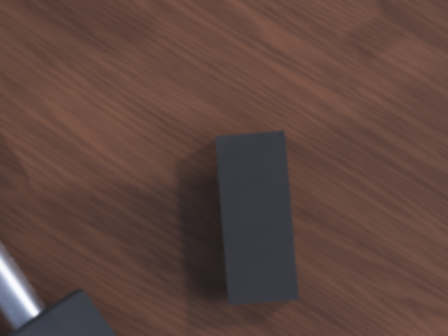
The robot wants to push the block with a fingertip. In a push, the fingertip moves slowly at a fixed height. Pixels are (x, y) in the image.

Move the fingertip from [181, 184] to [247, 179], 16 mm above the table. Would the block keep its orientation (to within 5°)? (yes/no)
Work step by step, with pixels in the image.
In the image, it goes mostly right.
The center of mass is at [256, 217].
The push's line passes above the center of mass.
Pushing right, above the center of mass, turns it clockwise.
Answer: no
